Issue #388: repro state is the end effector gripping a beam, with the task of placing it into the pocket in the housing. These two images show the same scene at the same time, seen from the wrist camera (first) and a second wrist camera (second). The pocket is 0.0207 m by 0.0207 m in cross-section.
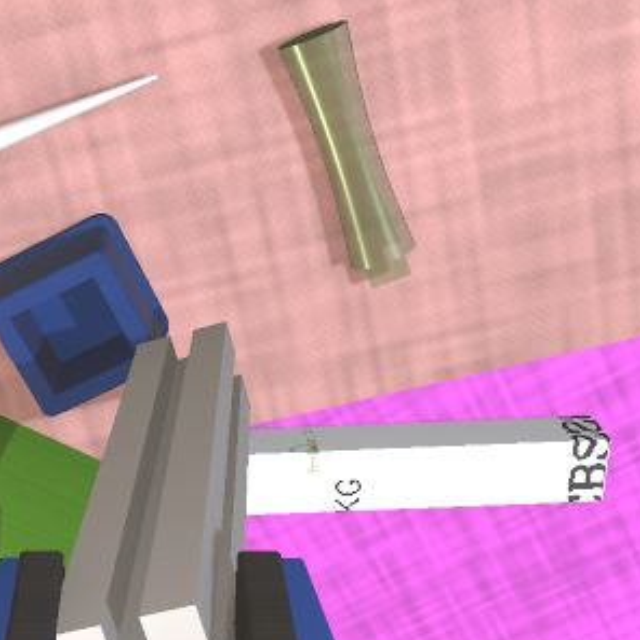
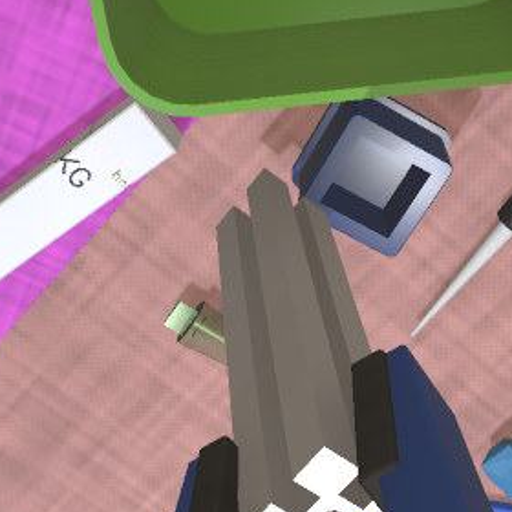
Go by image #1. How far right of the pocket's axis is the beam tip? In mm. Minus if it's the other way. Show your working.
Tip at (194, 374), pocket at (73, 337)
Gap along the axis ≈ 1.8 mm
Pushed straight in, it lands at (194, 371)
Its miss has a component of 120.8 px right
Scale that way ≈ 4.54 px/mm
Offset = 120.8 / 4.54 = 26.6 mm
Final answer: 26.6

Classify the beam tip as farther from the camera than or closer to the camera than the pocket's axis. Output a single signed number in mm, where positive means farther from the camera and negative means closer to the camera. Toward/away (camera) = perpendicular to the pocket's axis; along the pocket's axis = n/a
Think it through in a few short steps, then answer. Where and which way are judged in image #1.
Image #1: tip at (194, 374), pocket at (73, 337)
Image #2: tip at (270, 219), pocket at (375, 188)
Let g be the gap along the axis, d the offset away from image #1's camera, and s the offset to the right in image #1
s ≈ 26.6 mm
In image #1 it looks 4.2 mm out along the axis: 0.35 g + 0.93 d - 0.13 s = 4.2
In image #2 it looks 3.3 mm out along the axis: 0.37 g - 0.86 d + 0.35 s = 3.3
Solving: g = 1.5 mm, d = 7.7 mm
Final answer: 7.7

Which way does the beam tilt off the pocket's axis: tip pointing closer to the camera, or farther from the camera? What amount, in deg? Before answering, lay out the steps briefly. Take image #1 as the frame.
If it were straight, the beam would be seen about 22° from end-on
It's seen about 20° from end-on
Its tail end leans 22 - 20 = 2° closer to the camera, so its tip points farther from the camera
Final answer: Farther, 2°

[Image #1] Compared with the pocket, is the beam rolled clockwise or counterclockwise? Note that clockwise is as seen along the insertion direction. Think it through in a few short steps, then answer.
Across its tip, its midline runs from (151, 385) to (238, 363)
Matched to the pocket, that would run from (154, 392) to (235, 356)
So it's rolled about 10° clockwise
Final answer: Clockwise

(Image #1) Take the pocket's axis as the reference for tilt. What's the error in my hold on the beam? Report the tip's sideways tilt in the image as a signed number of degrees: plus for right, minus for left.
5°

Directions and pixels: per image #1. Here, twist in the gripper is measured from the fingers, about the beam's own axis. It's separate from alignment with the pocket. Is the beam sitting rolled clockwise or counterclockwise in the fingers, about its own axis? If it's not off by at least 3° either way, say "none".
Counterclockwise
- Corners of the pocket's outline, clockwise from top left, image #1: (9, 318), (93, 276), (137, 356), (55, 395)
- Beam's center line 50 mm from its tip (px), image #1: (179, 465)
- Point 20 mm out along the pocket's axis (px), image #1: (69, 371)
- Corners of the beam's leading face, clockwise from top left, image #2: (264, 167), (325, 212), (276, 268), (215, 226)
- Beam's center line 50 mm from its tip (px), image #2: (289, 308)
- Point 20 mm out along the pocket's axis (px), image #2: (380, 219)
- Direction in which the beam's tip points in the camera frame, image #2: [-0.11, -0.46, 0.88]
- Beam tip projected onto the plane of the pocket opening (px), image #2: (271, 216)
